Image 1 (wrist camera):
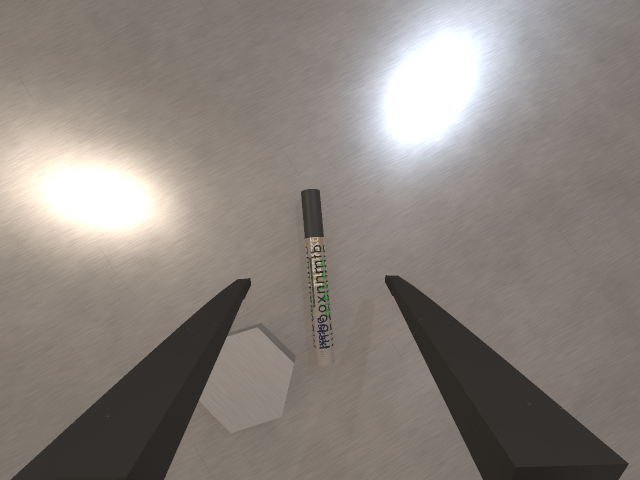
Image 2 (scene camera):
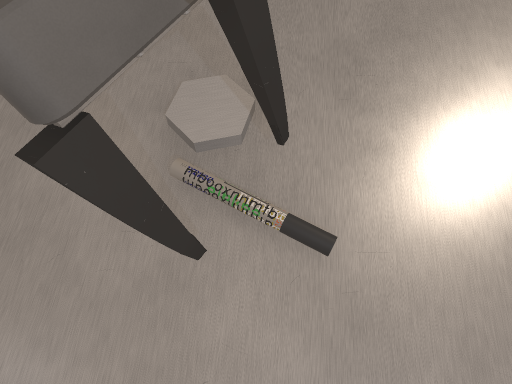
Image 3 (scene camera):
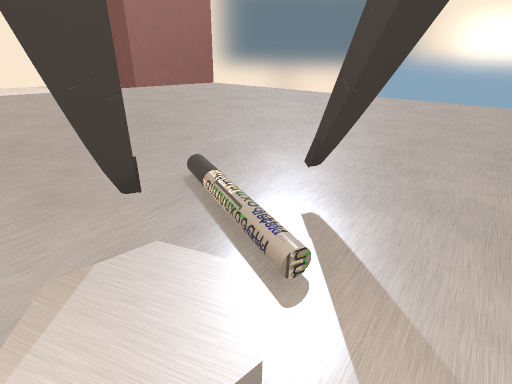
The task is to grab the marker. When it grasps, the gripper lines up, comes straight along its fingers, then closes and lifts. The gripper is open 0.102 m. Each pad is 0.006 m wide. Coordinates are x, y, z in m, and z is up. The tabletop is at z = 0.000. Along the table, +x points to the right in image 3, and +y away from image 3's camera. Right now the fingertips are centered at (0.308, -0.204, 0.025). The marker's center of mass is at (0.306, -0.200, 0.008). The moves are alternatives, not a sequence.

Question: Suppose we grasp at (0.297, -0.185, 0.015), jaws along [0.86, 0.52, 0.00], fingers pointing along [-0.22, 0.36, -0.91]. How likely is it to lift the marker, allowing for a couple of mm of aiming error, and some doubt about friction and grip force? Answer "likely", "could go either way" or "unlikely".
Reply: could go either way

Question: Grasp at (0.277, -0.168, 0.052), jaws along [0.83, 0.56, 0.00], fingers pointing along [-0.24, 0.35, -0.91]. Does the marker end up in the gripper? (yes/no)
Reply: no

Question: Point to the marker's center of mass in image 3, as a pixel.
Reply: (230, 197)
